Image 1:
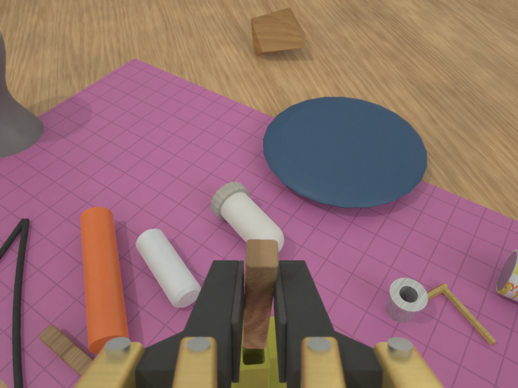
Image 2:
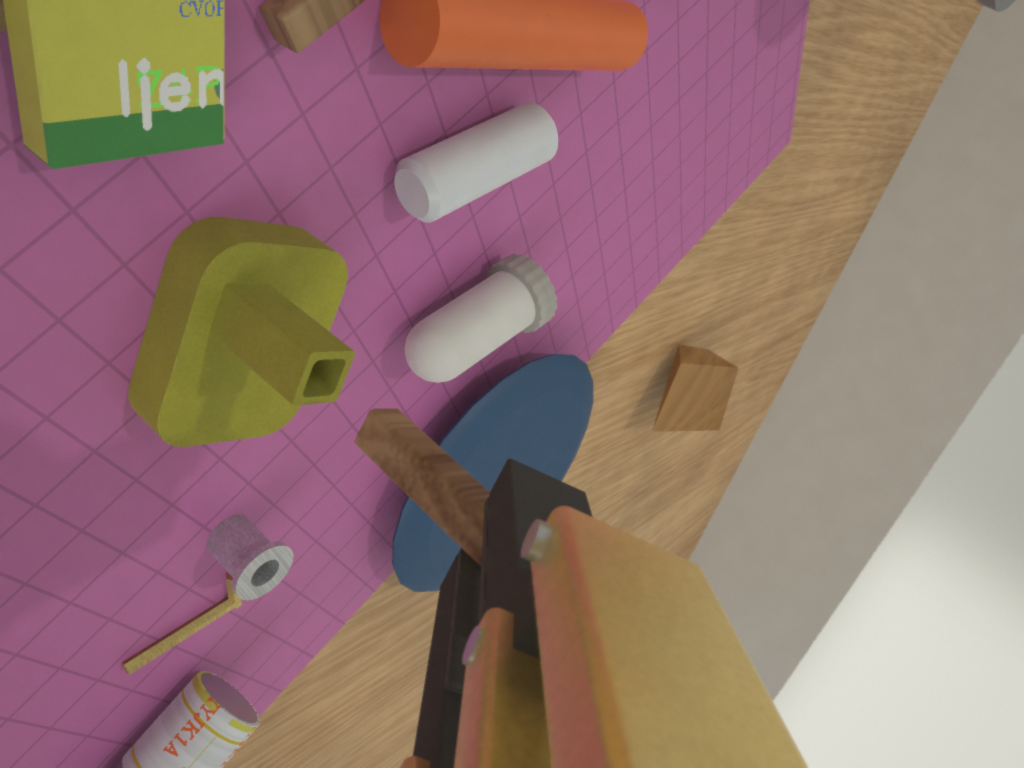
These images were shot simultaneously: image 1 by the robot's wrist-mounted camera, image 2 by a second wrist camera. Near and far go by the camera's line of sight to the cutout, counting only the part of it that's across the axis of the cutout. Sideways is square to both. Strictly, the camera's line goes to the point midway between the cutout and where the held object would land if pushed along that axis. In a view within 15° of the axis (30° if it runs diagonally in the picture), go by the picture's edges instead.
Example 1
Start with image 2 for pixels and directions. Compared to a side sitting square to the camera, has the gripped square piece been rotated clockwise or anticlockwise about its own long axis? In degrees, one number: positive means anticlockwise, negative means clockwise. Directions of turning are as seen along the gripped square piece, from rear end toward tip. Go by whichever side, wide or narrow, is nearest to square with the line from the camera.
29
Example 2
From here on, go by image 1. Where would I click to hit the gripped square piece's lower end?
[254, 337]
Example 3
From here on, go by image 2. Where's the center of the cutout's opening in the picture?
[324, 378]
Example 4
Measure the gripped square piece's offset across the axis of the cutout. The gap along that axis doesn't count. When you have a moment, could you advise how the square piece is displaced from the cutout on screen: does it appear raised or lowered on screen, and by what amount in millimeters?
Lowered, 0.7 mm
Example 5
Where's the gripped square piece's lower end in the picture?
[375, 425]
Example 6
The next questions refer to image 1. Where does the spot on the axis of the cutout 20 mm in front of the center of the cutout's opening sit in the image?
[252, 332]
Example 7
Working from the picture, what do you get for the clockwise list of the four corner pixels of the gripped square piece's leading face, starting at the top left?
[243, 326], [265, 326], [266, 349], [242, 348]
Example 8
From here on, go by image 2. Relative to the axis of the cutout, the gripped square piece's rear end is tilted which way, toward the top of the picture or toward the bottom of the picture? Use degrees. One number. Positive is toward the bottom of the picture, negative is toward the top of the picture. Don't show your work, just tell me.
3
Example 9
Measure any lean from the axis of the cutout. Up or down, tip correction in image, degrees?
Down 3°
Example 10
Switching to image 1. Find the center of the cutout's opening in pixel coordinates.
[253, 353]
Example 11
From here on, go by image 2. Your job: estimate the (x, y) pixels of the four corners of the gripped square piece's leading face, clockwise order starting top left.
[370, 407], [399, 407], [381, 442], [351, 444]
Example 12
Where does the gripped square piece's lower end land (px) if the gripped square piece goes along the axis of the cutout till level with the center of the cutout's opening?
[321, 380]
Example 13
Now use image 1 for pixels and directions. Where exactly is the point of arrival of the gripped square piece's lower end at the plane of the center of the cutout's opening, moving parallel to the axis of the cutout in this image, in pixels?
[254, 354]
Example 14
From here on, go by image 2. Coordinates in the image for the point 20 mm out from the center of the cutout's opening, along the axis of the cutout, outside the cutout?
[388, 431]
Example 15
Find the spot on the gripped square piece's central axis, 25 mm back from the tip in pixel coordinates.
[460, 504]
